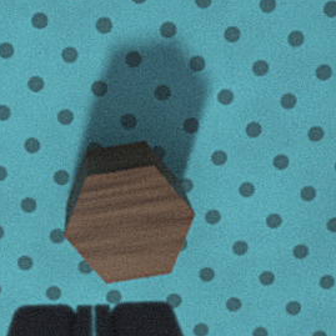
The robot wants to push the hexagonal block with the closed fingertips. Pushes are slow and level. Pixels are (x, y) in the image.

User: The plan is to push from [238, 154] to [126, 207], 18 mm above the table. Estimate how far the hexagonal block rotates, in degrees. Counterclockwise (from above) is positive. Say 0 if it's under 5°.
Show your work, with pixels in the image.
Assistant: In the image, it goes mostly left.
The center of mass is at [126, 208].
The push's line passes through the center of mass.
Pushing left, through the center of mass, slides it with almost no turn.
Answer: 0
